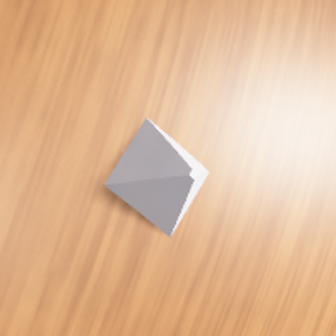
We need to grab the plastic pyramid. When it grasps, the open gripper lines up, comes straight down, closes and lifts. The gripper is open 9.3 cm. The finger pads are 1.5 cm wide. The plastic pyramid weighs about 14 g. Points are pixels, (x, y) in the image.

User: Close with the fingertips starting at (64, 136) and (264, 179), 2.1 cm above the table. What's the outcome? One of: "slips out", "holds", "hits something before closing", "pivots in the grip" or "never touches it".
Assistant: slips out
